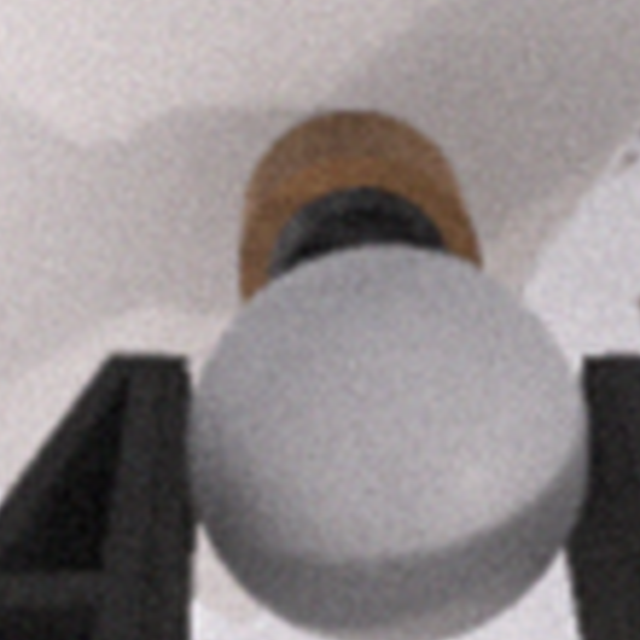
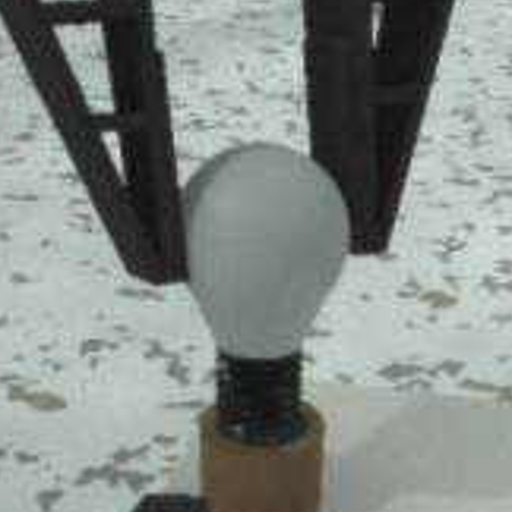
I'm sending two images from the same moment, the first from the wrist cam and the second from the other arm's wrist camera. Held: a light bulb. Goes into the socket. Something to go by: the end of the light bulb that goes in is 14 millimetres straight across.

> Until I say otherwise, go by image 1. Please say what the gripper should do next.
It's lined up and straight, so push it straight in.

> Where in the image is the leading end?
(366, 281)

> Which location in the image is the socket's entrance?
(360, 273)

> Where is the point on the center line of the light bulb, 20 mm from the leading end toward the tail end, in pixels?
(378, 383)

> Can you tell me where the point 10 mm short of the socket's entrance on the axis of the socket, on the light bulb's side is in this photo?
(365, 318)

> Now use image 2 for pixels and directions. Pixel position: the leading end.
(258, 416)

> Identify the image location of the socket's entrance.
(261, 423)

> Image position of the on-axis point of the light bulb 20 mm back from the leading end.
(259, 301)

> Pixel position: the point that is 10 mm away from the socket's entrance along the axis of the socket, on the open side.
(262, 367)

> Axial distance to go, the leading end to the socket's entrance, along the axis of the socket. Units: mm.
1.2 mm

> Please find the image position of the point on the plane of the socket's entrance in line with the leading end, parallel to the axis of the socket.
(258, 422)

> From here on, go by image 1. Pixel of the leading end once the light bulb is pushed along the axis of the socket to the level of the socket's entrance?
(365, 276)
